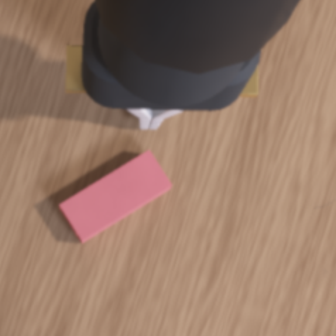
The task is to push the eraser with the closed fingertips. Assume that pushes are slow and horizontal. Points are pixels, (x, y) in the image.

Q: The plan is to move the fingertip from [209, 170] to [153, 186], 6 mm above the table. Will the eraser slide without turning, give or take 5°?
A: Yes

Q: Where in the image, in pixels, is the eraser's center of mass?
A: [115, 197]

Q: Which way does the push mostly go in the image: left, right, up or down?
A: left
